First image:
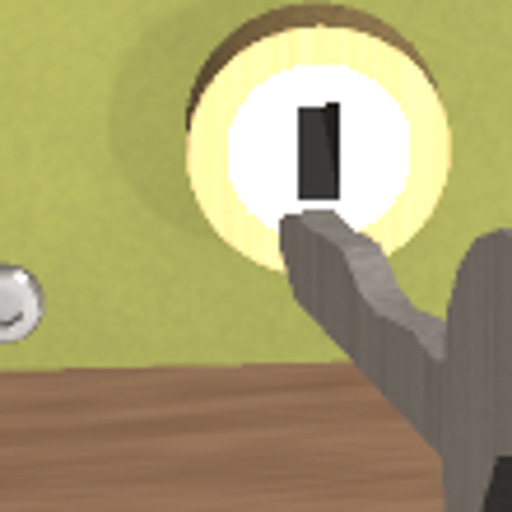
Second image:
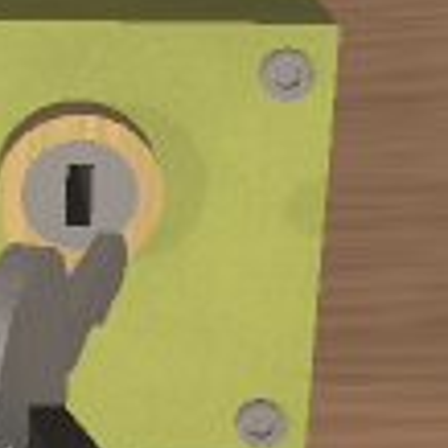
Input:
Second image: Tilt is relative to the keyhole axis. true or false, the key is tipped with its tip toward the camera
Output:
false

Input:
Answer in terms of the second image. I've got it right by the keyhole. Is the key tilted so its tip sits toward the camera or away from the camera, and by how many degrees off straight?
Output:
Tip away from the camera, 4°

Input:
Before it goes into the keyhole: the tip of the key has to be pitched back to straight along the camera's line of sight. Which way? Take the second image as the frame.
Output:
Toward the lens

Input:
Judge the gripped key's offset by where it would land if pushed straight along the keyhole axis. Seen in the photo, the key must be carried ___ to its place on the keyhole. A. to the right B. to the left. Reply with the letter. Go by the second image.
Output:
B

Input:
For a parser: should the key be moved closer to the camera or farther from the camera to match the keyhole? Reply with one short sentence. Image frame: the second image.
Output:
It should be moved closer to the camera.

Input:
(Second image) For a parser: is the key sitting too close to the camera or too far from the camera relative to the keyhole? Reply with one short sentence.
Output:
It is too far from the camera.

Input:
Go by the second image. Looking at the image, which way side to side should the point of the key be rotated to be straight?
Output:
Left

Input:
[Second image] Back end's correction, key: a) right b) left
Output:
a

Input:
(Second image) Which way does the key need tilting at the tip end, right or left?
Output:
Left
